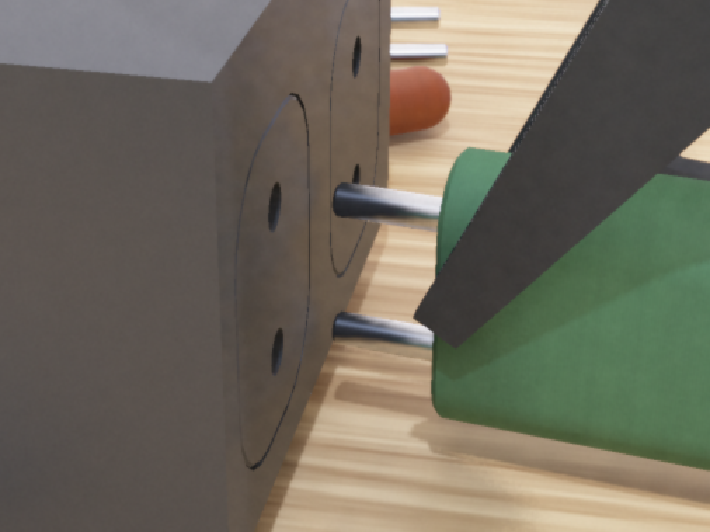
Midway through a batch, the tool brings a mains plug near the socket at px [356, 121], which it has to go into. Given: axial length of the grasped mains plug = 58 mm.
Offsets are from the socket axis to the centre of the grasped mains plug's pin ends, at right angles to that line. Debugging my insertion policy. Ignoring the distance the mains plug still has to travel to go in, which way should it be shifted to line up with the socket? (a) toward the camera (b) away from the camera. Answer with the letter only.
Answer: b

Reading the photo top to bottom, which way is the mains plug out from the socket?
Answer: Toward the bottom

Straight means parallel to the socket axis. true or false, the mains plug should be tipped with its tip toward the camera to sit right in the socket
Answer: true

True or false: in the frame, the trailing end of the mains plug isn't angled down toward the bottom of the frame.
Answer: False
